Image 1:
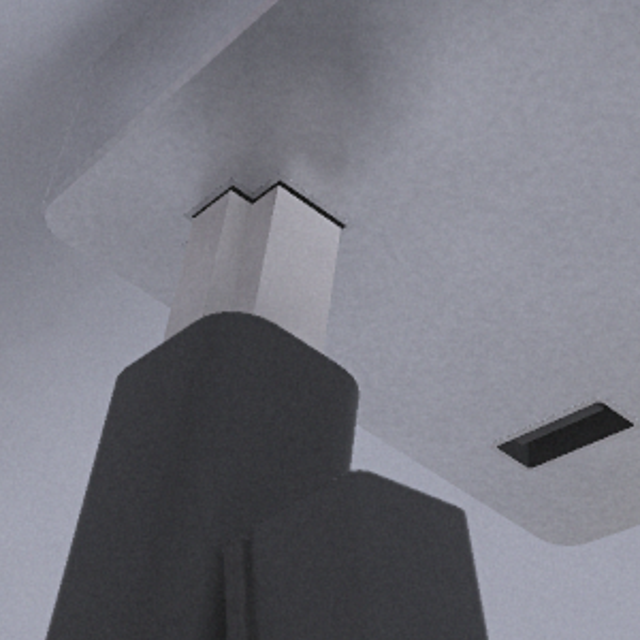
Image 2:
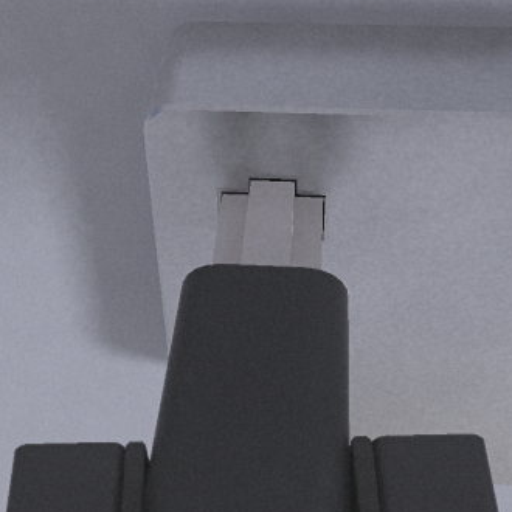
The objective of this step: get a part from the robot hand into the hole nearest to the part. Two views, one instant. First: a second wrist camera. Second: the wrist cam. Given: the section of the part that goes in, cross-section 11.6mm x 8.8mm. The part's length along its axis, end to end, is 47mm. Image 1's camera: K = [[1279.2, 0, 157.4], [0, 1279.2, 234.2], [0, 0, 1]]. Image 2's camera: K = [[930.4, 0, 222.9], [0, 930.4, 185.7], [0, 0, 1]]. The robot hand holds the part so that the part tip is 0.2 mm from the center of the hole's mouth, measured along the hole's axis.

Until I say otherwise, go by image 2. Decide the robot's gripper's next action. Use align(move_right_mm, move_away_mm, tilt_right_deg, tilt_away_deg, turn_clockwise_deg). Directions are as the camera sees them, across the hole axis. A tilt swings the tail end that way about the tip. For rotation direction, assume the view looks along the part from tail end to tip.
align(0.0, 0.1, 0, 0, 0)

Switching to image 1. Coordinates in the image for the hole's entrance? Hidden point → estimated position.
(265, 236)

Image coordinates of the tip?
(264, 237)

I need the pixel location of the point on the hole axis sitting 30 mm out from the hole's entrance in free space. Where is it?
(201, 563)

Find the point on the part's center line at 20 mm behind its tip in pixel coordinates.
(224, 440)

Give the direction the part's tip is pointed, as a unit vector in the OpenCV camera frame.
[0.20, -0.73, 0.65]

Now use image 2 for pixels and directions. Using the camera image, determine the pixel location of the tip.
(272, 216)

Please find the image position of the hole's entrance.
(272, 216)

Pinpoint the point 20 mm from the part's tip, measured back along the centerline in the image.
(261, 346)

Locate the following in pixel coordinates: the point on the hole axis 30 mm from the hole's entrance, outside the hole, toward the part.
(254, 428)

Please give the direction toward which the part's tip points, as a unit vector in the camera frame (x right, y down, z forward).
[0.10, -0.64, 0.77]

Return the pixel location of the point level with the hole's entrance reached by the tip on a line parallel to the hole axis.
(272, 215)

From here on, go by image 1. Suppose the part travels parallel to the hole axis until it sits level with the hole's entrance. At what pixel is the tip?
(264, 235)

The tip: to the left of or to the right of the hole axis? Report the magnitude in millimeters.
0.1 mm left

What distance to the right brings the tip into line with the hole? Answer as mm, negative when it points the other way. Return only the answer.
0.1
